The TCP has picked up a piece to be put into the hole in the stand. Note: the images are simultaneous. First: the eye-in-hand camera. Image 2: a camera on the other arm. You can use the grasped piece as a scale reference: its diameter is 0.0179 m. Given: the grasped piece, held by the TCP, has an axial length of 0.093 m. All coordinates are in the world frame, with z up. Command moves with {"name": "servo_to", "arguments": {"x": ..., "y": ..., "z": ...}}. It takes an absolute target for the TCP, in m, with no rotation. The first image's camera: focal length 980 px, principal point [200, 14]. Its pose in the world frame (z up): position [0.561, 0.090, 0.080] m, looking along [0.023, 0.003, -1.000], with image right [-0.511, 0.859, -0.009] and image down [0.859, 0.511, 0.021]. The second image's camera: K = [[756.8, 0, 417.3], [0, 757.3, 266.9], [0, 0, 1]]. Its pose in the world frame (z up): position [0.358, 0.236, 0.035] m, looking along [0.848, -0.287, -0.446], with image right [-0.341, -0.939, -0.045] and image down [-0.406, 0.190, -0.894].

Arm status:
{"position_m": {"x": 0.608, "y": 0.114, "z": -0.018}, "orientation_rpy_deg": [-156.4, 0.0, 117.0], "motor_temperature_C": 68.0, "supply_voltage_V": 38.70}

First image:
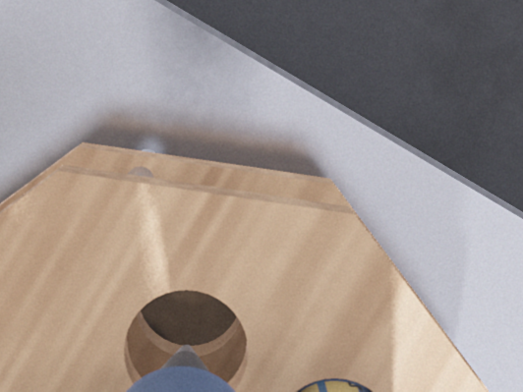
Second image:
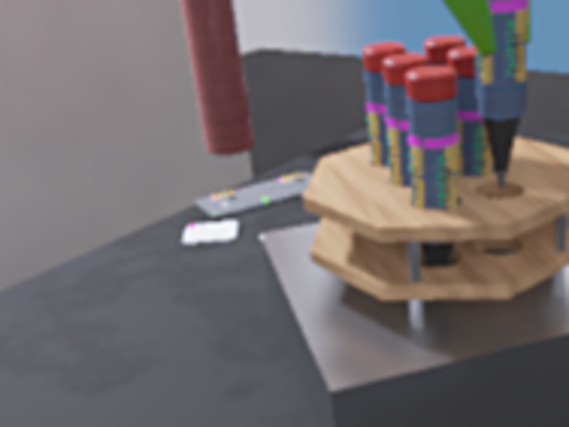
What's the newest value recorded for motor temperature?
68.0 C
